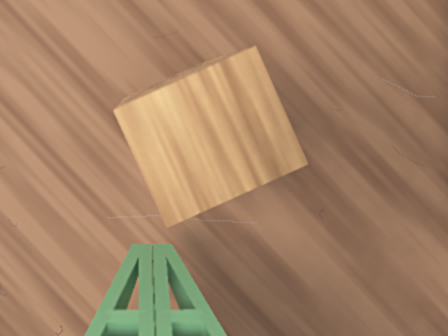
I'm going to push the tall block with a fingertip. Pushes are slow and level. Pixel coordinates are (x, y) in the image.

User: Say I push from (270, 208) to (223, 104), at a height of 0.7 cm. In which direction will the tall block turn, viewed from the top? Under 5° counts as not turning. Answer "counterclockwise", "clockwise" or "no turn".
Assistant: counterclockwise
